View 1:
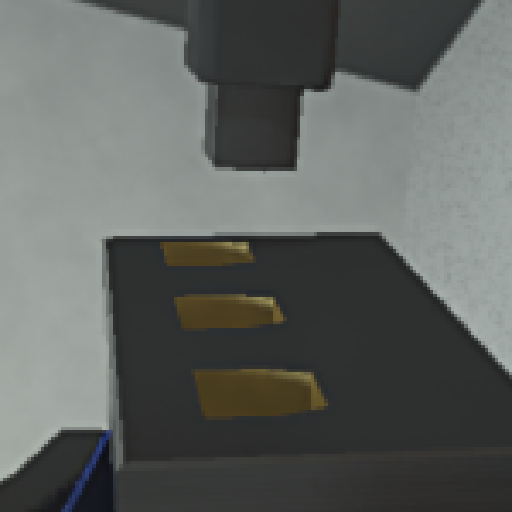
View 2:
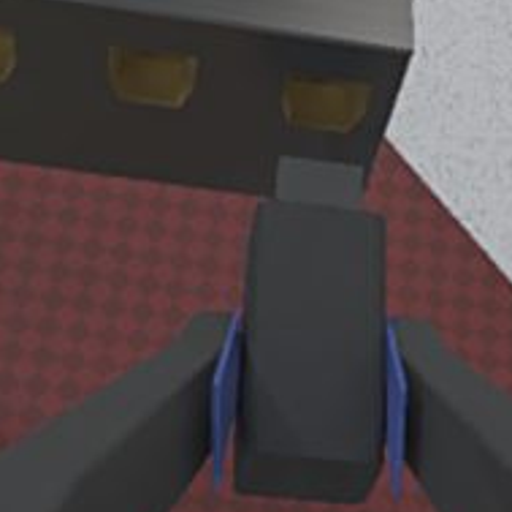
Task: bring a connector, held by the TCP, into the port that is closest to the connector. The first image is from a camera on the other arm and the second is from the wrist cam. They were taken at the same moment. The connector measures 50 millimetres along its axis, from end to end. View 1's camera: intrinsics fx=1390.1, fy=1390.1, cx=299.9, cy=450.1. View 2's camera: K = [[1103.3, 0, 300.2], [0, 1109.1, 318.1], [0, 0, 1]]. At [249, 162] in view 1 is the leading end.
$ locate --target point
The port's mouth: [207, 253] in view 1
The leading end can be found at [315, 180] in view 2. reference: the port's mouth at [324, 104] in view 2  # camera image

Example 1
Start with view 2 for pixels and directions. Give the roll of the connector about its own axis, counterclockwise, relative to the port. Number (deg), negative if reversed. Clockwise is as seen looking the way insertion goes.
1
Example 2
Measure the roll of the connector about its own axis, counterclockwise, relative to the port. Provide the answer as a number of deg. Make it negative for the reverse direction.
1
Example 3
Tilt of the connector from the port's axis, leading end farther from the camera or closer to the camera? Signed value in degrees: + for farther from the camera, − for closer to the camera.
-4
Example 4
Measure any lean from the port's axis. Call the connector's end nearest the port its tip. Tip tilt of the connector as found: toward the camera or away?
As found, the tip is tilted 4° toward the camera.
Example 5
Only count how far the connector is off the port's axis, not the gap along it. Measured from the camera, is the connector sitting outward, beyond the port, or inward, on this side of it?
Outward
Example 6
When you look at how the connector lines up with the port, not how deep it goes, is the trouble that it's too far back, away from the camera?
Yes
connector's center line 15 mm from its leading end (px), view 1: [258, 39]
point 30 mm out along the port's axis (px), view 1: [205, 7]
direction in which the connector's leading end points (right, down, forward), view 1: [-0.08, 0.94, 0.34]
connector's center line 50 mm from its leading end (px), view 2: [306, 478]
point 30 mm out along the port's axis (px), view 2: [320, 253]
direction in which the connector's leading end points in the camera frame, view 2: [0.03, -0.86, 0.50]
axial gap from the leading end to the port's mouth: 11.5 mm
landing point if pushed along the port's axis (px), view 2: [317, 127]
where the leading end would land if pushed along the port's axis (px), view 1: [249, 252]
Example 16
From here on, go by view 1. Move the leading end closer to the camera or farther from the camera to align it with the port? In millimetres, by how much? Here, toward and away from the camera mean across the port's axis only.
closer, 0.4 mm
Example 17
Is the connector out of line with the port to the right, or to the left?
right
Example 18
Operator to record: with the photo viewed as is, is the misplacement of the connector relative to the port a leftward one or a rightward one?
Rightward
